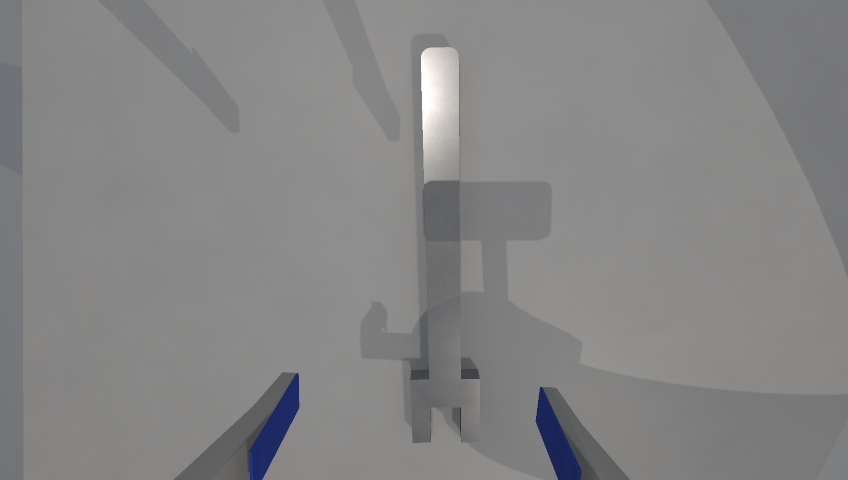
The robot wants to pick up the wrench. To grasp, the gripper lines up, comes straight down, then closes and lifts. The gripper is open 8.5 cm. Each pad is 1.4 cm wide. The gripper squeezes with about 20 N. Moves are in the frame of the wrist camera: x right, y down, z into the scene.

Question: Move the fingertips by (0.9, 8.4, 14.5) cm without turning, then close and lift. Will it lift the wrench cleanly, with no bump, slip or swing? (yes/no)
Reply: no
